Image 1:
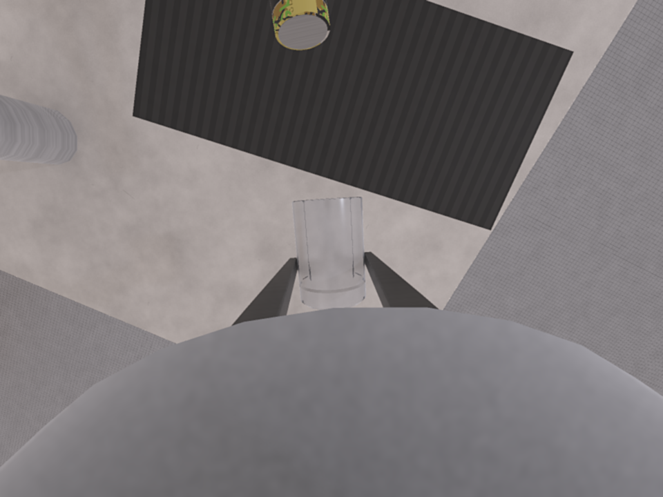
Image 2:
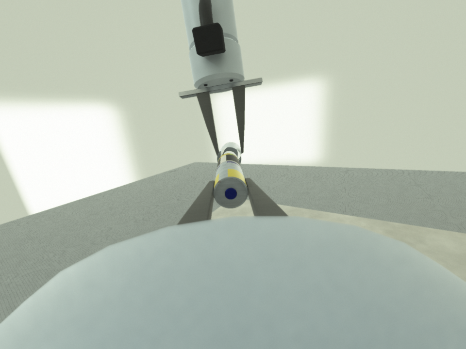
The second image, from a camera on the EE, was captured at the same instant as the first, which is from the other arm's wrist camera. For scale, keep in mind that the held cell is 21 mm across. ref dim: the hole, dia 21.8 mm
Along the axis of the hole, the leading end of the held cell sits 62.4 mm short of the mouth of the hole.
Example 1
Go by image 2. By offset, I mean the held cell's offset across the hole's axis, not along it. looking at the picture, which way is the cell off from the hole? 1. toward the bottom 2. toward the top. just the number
2
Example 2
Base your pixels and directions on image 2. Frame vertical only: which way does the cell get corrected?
Toward the bottom
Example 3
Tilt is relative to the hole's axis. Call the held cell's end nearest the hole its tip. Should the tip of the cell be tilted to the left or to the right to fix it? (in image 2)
The tip should be tilted to the right.
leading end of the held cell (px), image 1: (303, 33)
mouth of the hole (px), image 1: (326, 199)
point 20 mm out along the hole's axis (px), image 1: (324, 154)
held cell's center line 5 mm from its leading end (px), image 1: (300, 19)
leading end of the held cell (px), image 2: (228, 163)
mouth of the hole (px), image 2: (229, 159)
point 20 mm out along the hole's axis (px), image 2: (228, 163)
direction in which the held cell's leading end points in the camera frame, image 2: [-0.04, -0.31, 0.95]
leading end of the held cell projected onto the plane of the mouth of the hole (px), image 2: (231, 151)
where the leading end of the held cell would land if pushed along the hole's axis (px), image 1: (315, 199)
